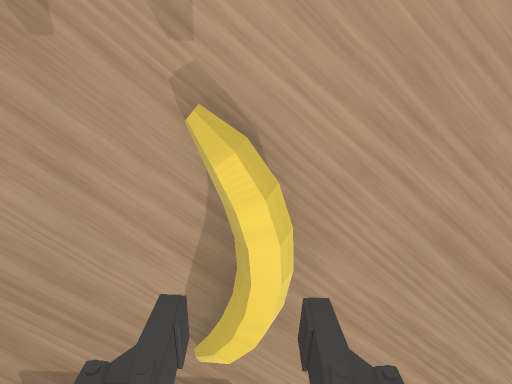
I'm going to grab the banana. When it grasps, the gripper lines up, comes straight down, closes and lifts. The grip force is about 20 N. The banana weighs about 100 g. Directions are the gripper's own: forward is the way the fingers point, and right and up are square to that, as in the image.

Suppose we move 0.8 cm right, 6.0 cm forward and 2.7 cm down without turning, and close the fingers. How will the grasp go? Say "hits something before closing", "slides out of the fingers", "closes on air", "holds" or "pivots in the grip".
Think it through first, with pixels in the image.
Open fingertips: [221, 272] and [297, 274]
Their height above the table: 0.9 cm
Way in: clear.
The fingers overlap it by 2.0 cm from their tips.
Width at the pads: 3.5 cm
Once gripped, the pads press on it head-on.
Weight: about 100 g
Center of mass: [248, 266], 1.1 cm horizontally from the middle of where it's gripped
The pads can hold that.
Answer: holds
